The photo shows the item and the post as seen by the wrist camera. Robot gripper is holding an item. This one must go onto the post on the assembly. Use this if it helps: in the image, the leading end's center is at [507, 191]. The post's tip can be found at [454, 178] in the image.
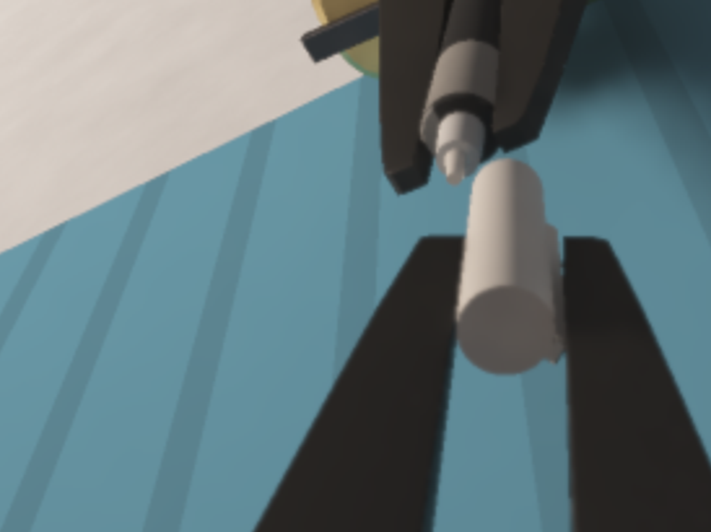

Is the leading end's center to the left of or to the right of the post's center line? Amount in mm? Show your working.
Leading end at [507, 191], post at [454, 178]
Gap along the axis ≈ 1.3 mm
Pushed straight on, it lands at [507, 188]
Its miss has a component of 54.6 px to the right
Scale that way ≈ 5.47 px/mm
Offset = 54.6 / 5.47 = 10.0 mm
Answer: 10.0 mm right
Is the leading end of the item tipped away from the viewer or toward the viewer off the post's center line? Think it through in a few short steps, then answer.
If it were straight, the item would be seen about 33° from end-on
It's seen about 22° from end-on
Its rear end leans 33 - 22 = 11° toward the viewer, so its leading end points away from the viewer
Answer: away
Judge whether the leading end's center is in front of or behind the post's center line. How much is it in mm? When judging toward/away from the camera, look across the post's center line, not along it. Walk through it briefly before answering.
Leading end at [507, 191], post at [454, 178]
Gap along the axis ≈ 1.3 mm
Pushed straight on, it lands at [507, 188]
Its miss has a component of 2.9 px away from the viewer
Scale that way ≈ 4.69 px/mm
Offset = 2.9 / 4.69 = 0.6 mm
Answer: 0.6 mm behind
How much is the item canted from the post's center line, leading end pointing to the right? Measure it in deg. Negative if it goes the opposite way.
-1
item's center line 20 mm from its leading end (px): [507, 239]
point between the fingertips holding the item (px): [514, 249]
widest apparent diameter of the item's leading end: 71 px
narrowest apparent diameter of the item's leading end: 66 px
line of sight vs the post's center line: 32°
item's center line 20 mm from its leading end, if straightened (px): [503, 259]
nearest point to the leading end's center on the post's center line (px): [453, 182]
